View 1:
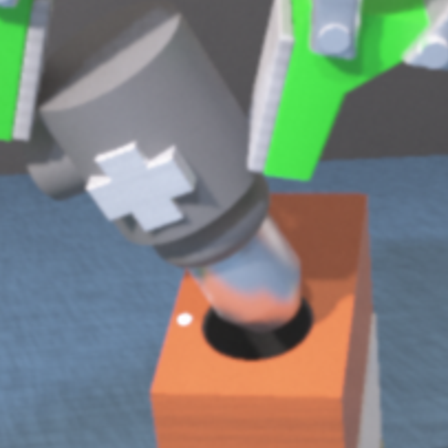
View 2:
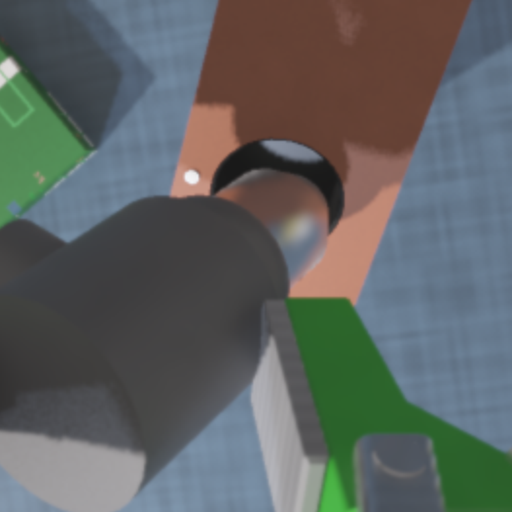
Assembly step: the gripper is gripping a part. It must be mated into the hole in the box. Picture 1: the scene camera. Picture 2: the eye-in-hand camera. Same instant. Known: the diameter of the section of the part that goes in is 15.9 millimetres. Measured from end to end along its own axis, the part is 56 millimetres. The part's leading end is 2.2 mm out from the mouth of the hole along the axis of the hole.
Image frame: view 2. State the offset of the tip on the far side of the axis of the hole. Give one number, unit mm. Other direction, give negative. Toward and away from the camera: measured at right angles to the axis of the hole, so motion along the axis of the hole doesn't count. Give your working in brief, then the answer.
View 2: tip at [295, 207], hole at [276, 198]
View 1: tip at [274, 309], hole at [257, 321]
Let g be the gap along the axis, d the offset away from view 2's camera, and s the offset to the right in view 2
s ≈ 2.9 mm
In view 2 it looks 0.8 mm out along the axis: 0.5 g + 0.87 d - 0.02 s = 0.8
In view 1 it looks 1.7 mm out along the axis: 0.76 g - 0.65 d - 0.06 s = 1.7
Solving: g = 2.2 mm, d = -0.3 mm
=> -0.3

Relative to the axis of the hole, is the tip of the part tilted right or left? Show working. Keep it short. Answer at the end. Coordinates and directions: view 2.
Tip at [295, 207]
50 mm back along its center line: [76, 380]
If it were straight, that would be at [257, 451]
The difference has a component of 192.2 px left
At about 9.51 px/mm, that's 192.2 / 9.51 = 20.2 mm
Its tail end leans asin(20.2 / 50) = 24° that way, so its tip points right
=> Right

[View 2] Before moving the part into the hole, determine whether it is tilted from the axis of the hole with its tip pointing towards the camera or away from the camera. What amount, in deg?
Away, 1°
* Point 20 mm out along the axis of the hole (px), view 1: [249, 226]
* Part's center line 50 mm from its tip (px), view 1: [123, 82]
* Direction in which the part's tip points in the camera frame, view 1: [0.43, 0.80, 0.42]
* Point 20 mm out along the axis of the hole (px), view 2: [261, 275]
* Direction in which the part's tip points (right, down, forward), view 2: [0.62, -0.39, 0.68]
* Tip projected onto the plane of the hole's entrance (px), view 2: [296, 199]
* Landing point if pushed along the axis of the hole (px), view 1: [275, 319]

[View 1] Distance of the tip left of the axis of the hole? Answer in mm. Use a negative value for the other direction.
-2.9
